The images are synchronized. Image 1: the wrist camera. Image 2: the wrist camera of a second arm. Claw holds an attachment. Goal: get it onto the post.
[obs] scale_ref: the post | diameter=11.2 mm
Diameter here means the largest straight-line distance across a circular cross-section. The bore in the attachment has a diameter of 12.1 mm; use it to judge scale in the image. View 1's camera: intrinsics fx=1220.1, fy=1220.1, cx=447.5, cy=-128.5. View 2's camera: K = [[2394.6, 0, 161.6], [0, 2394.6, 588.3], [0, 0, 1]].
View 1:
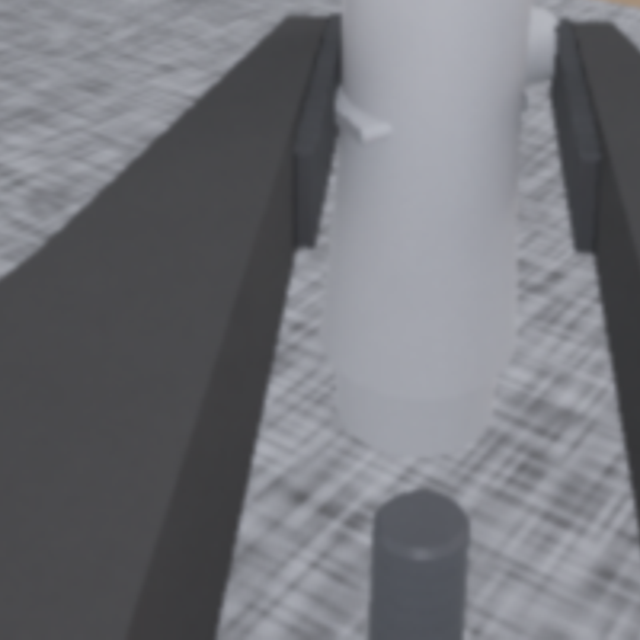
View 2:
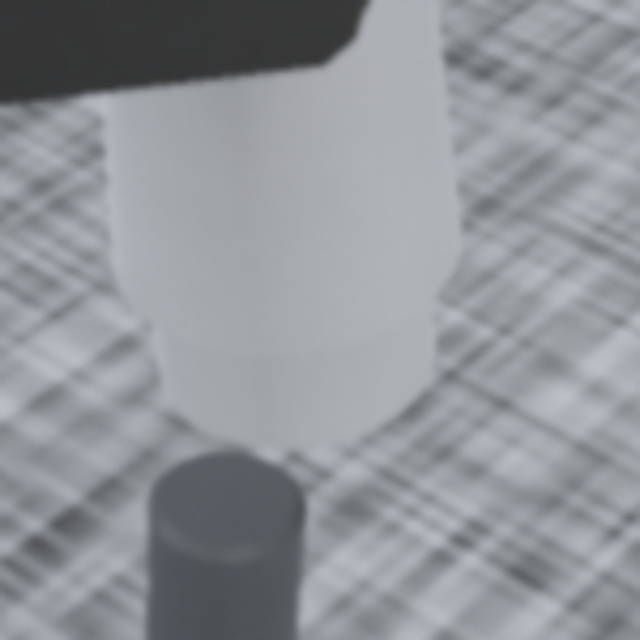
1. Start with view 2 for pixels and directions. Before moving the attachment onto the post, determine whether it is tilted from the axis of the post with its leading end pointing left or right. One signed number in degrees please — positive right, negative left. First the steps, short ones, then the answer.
Leading end at x=296, y=360
20 mm back along its center line: x=274, y=103
If it were straight, that would be at x=313, y=104
The difference has a component of 39.6 px left
At about 16.63 px/mm, that's 39.6 / 16.63 = 2.4 mm
Its top leans asin(2.4 / 20) = 7° that way, so its leading end points right
Answer: 7
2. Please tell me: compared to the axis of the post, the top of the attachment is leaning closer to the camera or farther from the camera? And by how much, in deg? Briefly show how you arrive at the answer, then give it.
Leading end at x=296, y=360
20 mm back along its center line: x=274, y=103
If it were straight, that would be at x=313, y=104
The difference has a component of 1.5 px farther from the camera
At about 9.48 px/mm, that's 1.5 / 9.48 = 0.2 mm
Its top leans asin(0.2 / 20) = 1° that way, so its leading end points closer to the camera
Answer: 1° farther
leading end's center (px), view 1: x=414, y=400
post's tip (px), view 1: x=421, y=518
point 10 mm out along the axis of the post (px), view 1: x=425, y=438
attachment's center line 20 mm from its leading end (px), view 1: x=423, y=250
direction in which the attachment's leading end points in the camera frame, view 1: [-0.06, 0.96, 0.29]
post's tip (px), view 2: x=227, y=497
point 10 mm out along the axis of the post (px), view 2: x=231, y=388
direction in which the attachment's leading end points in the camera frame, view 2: [0.11, 0.71, 0.70]
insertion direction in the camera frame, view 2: [-0.01, 0.70, 0.71]
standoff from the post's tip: 11.9 mm
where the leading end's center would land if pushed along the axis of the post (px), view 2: x=288, y=491
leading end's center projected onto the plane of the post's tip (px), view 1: x=410, y=493
